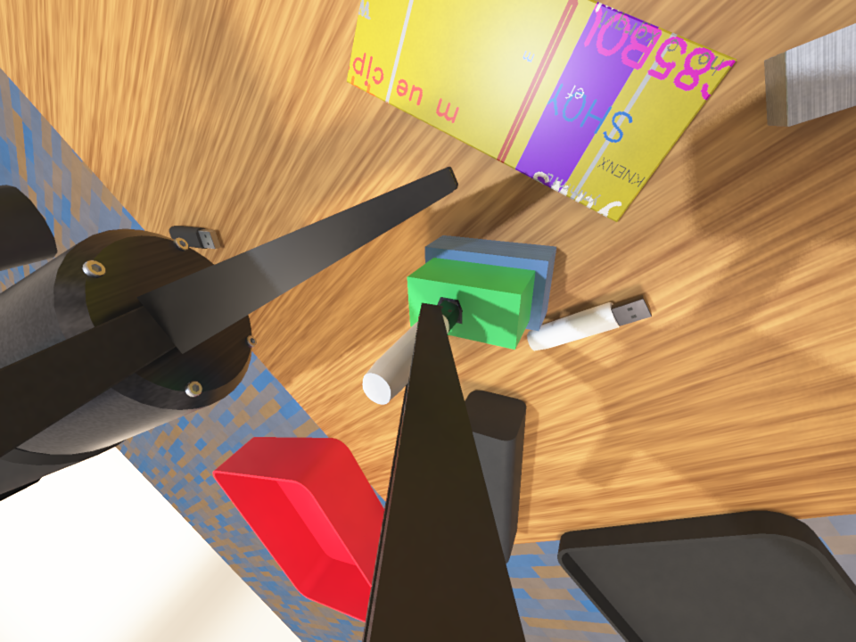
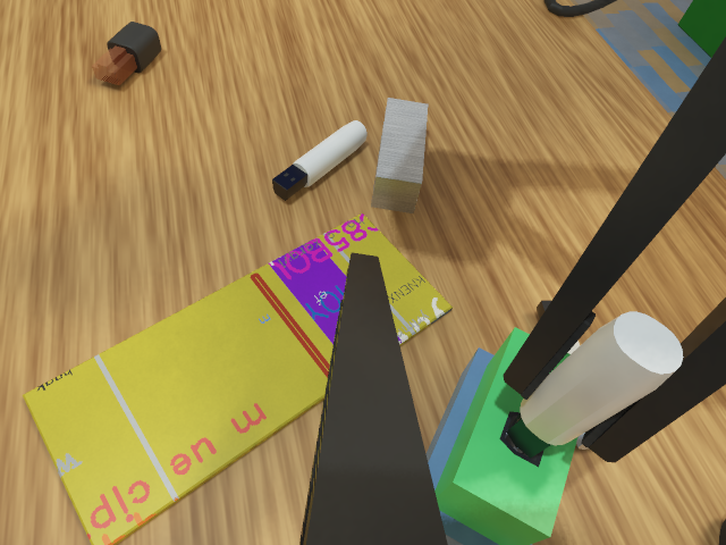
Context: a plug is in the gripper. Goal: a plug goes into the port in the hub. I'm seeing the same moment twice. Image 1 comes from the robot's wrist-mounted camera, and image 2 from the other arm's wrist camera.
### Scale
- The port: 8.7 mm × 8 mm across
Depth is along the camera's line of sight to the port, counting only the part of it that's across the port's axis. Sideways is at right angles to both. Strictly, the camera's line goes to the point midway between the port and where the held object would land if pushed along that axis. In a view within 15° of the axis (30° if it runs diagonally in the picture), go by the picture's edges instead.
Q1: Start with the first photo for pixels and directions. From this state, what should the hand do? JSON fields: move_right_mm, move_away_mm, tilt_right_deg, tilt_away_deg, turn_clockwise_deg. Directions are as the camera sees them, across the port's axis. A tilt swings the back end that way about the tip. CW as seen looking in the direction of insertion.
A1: {"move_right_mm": -0.2, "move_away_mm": 0.2, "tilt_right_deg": 0, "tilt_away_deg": -1, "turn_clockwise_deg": -14}
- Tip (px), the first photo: (449, 310)
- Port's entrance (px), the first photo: (449, 310)
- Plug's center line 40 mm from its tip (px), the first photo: (394, 369)
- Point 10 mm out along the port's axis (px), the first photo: (438, 321)
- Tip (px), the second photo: (525, 434)
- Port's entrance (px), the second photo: (524, 435)
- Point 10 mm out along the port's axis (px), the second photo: (541, 421)
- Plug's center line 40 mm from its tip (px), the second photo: (615, 366)
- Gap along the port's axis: 0.0003 m
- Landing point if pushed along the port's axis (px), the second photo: (525, 434)
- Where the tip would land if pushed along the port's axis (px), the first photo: (450, 310)
